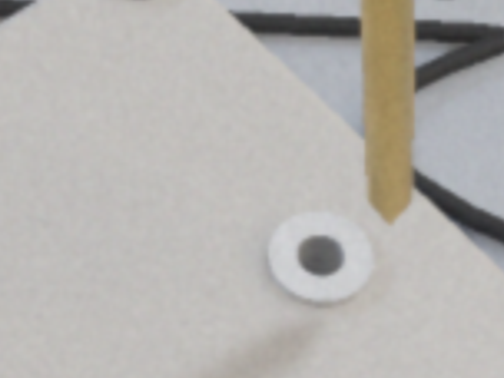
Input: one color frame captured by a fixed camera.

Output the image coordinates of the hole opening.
(320, 255)

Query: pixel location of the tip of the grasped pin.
(390, 222)

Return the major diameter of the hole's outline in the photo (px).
49 px

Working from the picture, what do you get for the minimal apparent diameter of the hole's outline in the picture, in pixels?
41 px

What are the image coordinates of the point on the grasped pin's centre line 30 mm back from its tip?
(388, 71)

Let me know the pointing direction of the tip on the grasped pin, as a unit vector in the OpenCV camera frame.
[0.14, 0.53, 0.84]

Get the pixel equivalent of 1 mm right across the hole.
10.3

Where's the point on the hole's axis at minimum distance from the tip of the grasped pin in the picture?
(330, 193)

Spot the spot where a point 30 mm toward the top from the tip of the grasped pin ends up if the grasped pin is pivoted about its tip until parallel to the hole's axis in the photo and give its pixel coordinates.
(428, 28)

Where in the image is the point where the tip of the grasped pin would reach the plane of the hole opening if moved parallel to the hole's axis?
(377, 283)

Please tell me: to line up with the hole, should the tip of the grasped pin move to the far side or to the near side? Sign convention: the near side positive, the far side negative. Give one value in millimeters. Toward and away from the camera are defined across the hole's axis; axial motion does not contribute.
-1.8

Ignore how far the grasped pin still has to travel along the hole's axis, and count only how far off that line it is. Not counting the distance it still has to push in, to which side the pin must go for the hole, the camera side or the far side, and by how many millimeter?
To the far side, 1.8 mm.

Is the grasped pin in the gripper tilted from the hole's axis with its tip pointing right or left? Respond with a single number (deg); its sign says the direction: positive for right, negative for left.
5.1

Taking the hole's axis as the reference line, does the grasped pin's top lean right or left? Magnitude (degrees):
left, 5.1°

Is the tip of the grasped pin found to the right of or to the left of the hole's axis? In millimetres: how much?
right, 5.9 mm

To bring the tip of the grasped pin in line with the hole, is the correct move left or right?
left

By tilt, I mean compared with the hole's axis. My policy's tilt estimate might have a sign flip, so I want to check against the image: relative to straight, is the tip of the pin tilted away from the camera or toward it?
The tip is tilted away from the camera.
